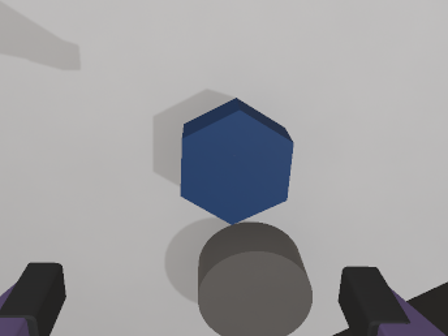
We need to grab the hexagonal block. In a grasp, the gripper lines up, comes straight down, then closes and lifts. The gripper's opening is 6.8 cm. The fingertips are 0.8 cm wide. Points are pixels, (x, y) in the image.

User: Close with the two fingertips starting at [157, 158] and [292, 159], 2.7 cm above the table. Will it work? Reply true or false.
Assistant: false
